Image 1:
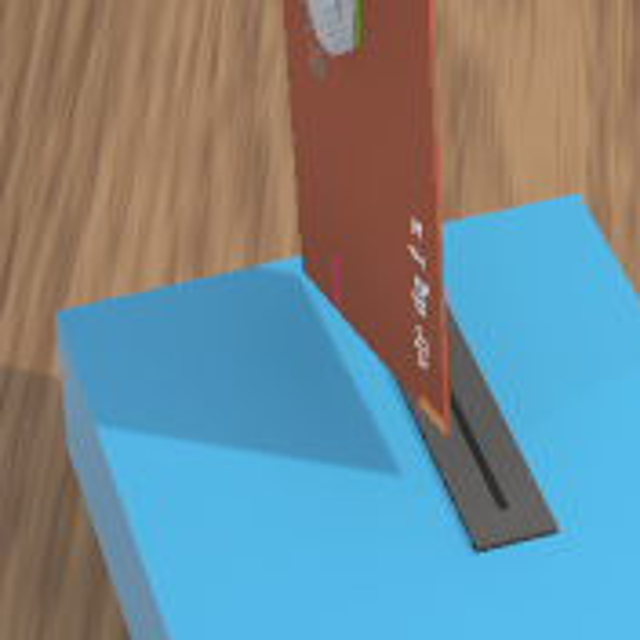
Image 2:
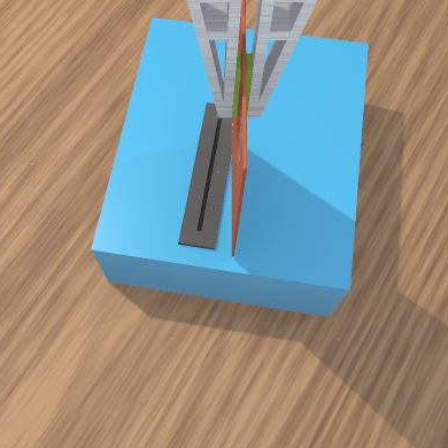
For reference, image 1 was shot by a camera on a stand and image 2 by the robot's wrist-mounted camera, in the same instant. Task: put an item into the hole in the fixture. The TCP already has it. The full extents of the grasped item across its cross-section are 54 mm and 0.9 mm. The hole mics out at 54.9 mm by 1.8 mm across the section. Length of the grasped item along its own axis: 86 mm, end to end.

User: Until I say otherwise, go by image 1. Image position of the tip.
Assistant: (372, 349)
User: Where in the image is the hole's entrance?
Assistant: (448, 393)
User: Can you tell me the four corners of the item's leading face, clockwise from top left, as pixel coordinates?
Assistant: (305, 275), (309, 273), (446, 430), (441, 431)
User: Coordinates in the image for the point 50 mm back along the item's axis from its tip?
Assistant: (359, 107)
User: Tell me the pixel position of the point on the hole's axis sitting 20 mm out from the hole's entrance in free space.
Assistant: (451, 312)
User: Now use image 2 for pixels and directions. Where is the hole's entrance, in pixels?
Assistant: (210, 171)
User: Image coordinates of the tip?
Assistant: (232, 190)
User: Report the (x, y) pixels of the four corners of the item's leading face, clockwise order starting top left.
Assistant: (231, 130), (233, 130), (234, 253), (231, 253)
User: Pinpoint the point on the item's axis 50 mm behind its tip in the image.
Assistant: (237, 131)
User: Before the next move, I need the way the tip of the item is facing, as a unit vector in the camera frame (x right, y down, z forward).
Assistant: [0.04, 0.19, 0.98]
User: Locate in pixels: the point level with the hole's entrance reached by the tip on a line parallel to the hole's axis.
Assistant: (232, 195)
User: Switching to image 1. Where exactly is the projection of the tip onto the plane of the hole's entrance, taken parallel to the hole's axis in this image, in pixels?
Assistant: (372, 367)
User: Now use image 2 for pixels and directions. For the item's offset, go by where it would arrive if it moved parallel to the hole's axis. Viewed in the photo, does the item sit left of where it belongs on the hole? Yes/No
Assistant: No
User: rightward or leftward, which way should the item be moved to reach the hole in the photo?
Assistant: leftward
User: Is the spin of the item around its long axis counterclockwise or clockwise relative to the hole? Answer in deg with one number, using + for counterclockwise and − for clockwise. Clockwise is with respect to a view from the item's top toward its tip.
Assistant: 9
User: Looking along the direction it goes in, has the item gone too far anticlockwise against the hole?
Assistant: Yes
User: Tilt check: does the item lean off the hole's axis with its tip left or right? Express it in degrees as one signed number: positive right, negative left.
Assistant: 1
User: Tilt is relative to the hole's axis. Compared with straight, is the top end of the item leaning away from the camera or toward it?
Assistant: Toward
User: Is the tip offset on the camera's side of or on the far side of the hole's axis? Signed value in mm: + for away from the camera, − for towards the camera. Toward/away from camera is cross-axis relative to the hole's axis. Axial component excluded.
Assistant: -10.9
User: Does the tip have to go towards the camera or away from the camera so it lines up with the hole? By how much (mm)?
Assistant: Away, 10.9 mm
